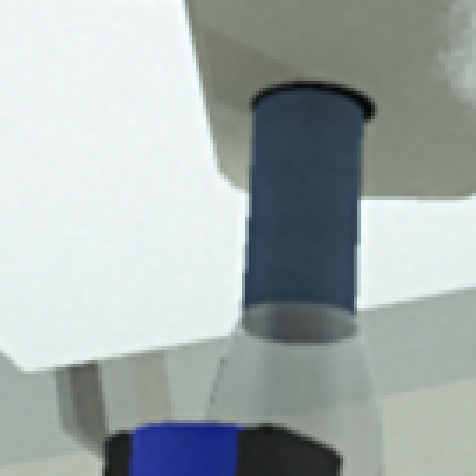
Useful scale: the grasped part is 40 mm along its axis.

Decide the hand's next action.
It's lined up and straight, so slide it straight in.
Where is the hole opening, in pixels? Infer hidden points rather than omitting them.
(312, 108)
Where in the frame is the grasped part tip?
(308, 112)
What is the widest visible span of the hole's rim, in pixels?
126 px
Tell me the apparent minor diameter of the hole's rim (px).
52 px
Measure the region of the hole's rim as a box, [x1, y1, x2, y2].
[249, 80, 375, 133]
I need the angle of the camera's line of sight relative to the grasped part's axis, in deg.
65 degrees
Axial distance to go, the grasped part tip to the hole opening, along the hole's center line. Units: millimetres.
0.2 mm
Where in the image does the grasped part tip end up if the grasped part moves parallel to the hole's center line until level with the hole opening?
(308, 110)
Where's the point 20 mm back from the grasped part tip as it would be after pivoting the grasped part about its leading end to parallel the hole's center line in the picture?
(296, 377)
